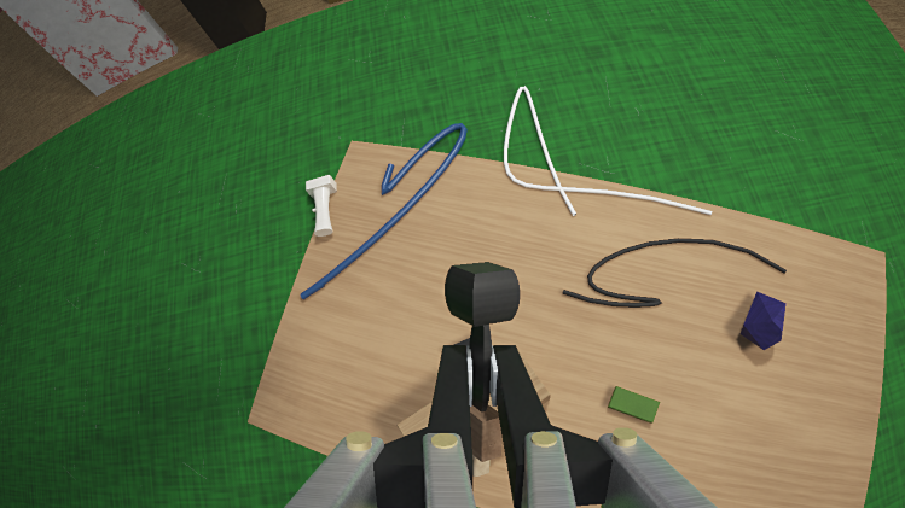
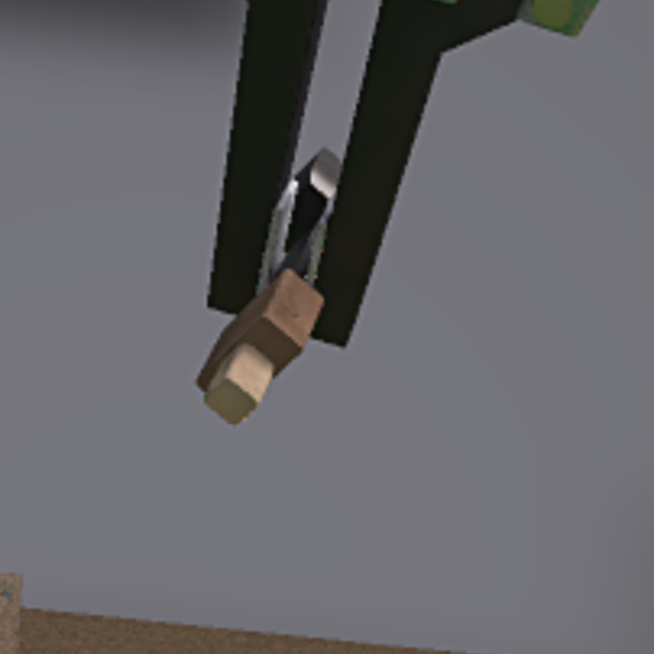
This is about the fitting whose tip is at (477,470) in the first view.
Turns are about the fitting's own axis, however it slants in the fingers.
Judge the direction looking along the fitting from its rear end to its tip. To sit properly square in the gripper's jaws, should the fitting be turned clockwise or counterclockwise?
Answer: Clockwise

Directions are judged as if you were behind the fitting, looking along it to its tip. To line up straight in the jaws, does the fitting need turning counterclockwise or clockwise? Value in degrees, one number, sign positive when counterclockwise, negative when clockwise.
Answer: -28

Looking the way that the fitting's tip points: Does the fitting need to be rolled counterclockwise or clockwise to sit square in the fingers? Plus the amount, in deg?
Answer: Clockwise, 28°

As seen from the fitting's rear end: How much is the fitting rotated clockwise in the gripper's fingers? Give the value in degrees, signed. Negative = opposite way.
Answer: -28
